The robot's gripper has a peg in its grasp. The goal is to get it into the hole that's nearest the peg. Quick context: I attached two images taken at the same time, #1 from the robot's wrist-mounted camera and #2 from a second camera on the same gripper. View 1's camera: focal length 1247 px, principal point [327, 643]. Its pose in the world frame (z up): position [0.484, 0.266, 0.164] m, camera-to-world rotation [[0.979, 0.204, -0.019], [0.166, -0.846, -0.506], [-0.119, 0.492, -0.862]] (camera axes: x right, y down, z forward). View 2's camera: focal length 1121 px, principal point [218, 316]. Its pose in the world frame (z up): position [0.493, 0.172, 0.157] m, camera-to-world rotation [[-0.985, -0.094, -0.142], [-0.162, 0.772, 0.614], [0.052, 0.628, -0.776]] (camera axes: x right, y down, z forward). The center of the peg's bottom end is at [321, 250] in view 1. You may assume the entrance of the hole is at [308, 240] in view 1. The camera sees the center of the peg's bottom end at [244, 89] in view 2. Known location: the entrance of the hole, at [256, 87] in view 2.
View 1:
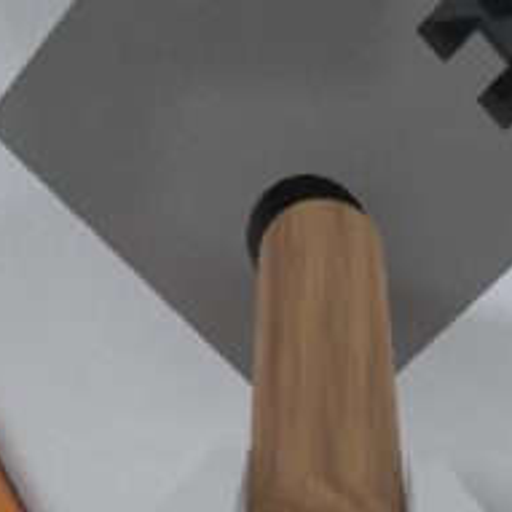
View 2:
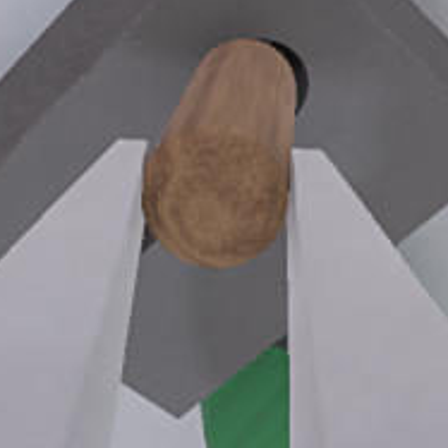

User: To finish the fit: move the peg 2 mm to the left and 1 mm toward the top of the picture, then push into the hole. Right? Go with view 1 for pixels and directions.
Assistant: No. Tilt the peg's rear end 7° to the left and 16° toward the top of the picture, pivoting on its tip. Then make that move, and guide it straight in.
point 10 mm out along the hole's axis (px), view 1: [295, 262]
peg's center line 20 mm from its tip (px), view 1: [323, 356]
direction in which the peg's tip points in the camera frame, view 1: [-0.01, -0.72, 0.70]
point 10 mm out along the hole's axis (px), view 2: [262, 127]
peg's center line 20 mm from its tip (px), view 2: [234, 127]
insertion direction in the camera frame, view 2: [-0.05, -0.63, 0.78]
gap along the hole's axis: 2 mm
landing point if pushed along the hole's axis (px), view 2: [243, 83]
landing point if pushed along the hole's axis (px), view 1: [323, 246]
